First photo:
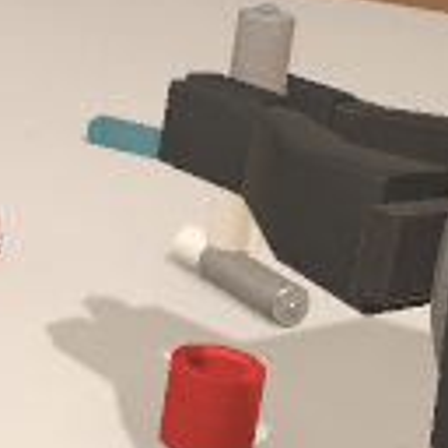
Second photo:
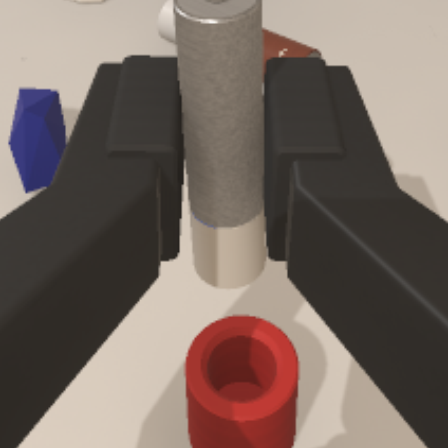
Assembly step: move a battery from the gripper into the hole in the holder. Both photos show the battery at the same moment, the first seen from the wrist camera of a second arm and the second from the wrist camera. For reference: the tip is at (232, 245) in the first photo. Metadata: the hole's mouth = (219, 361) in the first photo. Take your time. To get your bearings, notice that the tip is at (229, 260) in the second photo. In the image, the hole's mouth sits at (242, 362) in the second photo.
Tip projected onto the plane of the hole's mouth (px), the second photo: (230, 364)
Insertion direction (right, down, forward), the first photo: [-0.15, 0.97, 0.18]

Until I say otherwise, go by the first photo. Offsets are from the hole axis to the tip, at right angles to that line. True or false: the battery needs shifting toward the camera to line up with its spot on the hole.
False

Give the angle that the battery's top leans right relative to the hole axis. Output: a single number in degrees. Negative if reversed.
-1

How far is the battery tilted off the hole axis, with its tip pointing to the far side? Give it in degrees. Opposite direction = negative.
+1

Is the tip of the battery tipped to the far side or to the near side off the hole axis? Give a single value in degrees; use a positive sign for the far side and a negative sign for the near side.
+1
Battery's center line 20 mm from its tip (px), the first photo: (248, 141)
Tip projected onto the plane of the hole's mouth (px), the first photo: (213, 363)
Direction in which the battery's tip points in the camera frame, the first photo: [-0.13, 0.97, 0.20]

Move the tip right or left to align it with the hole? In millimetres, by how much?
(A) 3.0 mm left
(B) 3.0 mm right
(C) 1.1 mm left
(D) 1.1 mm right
D

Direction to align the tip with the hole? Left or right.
Right
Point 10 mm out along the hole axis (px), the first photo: (227, 310)
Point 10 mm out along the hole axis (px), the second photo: (242, 320)

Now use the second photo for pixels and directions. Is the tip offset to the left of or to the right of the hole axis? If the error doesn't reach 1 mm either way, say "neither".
Left

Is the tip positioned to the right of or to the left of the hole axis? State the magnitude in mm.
1.8 mm left
